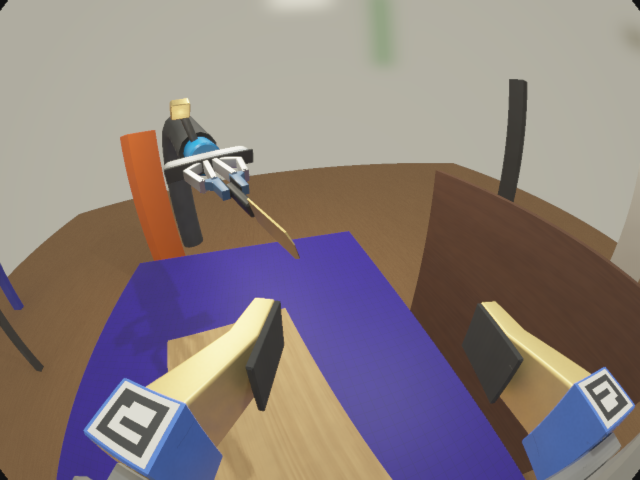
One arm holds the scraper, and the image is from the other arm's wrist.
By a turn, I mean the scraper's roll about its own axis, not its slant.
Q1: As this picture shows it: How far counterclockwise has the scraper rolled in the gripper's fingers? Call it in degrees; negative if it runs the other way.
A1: 17

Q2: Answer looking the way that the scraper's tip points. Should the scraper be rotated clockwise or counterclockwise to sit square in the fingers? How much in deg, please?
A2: 17 degrees counterclockwise

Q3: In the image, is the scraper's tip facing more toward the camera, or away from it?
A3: Toward

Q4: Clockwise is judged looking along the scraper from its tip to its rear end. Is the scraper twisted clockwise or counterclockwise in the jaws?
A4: Counterclockwise
